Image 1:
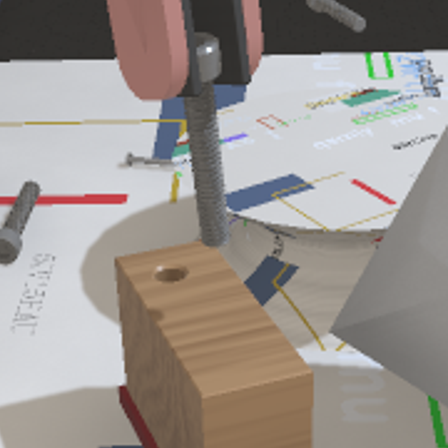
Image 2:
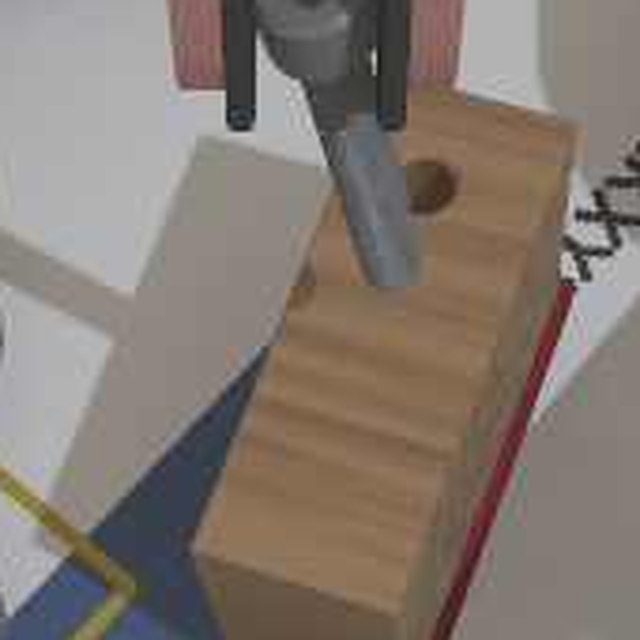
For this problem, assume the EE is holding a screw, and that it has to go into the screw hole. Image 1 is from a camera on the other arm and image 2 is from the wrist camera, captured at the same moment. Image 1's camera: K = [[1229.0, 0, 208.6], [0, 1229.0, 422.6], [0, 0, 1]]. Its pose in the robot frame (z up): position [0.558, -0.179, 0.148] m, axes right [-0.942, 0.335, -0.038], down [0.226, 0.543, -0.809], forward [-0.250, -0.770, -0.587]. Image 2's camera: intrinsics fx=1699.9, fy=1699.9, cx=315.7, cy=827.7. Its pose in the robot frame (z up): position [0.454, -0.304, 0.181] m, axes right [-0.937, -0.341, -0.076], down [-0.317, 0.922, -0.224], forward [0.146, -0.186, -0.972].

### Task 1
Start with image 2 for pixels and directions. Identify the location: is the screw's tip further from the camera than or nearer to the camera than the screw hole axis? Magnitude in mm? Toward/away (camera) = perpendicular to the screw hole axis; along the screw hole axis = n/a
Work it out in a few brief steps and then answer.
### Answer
Image 2: leading end at [393, 266], screw hole at [423, 182]
Image 1: leading end at [215, 240], screw hole at [170, 273]
Let g be the gap along the axis, d the offset away from image 2's camera, and s the offset to the right in image 2
s ≈ -3.4 mm
In image 2 it looks -7.4 mm out along the axis: 0.56 g + 0.83 d + 0.01 s = -7.4
In image 1 it looks 5.9 mm out along the axis: 0.88 g + 0.38 d + 0.3 s = 5.9
Solving: g = 16.5 mm, d = -20.0 mm
Final answer: Nearer, 20.0 mm

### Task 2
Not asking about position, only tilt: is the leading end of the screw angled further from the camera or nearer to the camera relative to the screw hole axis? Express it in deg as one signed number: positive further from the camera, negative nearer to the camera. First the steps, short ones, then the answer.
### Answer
Leading end at [393, 266]
30 mm back along its center line: [337, 75]
If it were straight, that would be at [381, 59]
The difference has a component of 10.8 px nearer to the camera
At about 11.08 px/mm, that's 10.8 / 11.08 = 1.0 mm
Its upper end leans asin(1.0 / 30) = 2° that way, so its leading end points further from the camera
Final answer: 2
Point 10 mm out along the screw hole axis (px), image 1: [167, 231]
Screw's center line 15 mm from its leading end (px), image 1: [208, 173]
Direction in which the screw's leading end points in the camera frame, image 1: [0.10, 0.74, 0.66]
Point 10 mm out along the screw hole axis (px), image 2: [422, 124]
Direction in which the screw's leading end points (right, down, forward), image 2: [0.19, 0.19, 0.96]
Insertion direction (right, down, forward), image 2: [0.08, 0.22, 0.97]
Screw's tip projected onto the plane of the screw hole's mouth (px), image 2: [398, 353]
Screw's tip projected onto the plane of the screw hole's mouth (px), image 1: [218, 312]

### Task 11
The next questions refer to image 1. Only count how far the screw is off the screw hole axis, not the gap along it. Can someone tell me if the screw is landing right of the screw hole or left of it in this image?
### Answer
It's landing right of it.

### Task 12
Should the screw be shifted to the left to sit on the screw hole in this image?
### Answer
Yes
